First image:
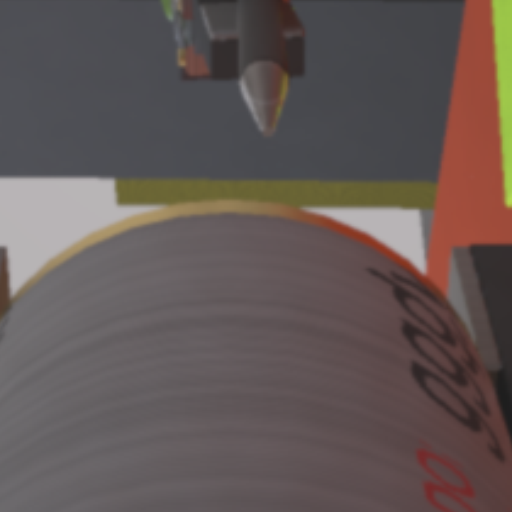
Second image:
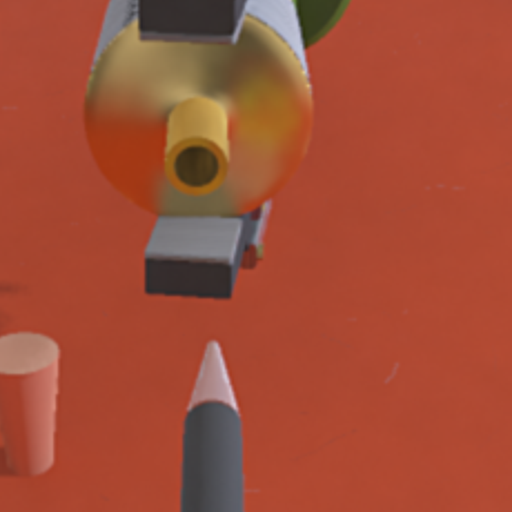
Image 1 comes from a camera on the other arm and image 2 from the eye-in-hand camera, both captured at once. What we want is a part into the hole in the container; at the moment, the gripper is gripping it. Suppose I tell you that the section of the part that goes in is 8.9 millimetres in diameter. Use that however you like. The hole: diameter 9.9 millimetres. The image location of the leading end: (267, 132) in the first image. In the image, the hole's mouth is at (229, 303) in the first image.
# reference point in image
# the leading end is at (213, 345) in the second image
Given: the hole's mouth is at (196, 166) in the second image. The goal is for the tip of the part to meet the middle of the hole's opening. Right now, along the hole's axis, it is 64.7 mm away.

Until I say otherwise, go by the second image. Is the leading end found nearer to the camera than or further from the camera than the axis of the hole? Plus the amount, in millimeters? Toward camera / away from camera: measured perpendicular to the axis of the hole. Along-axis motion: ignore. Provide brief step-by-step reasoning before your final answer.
The second image: leading end at (213, 345), hole at (196, 166)
The first image: leading end at (267, 132), hole at (229, 303)
Let g be the gap along the axis, d the offset away from the second image's camera, and s the offset to the right in the second image
s ≈ 4.0 mm
In the second image it looks 31.5 mm out along the axis: 0.39 g + 0.92 d - 0.02 s = 31.5
In the first image it looks 28.5 mm out along the axis: 0.49 g + 0.02 d - 0.87 s = 28.5
Solving: g = 65.0 mm, d = 6.8 mm
Final answer: further, 6.8 mm
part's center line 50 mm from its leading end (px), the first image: (261, 38)
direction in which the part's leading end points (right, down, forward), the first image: [0.00, 0.29, -0.96]
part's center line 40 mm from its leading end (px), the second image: (212, 484)
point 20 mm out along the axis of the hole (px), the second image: (194, 205)
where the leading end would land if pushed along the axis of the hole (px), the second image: (213, 193)
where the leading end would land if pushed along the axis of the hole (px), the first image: (281, 331)
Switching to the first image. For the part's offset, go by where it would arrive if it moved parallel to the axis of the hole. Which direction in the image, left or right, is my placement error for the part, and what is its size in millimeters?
Right, 6.4 mm
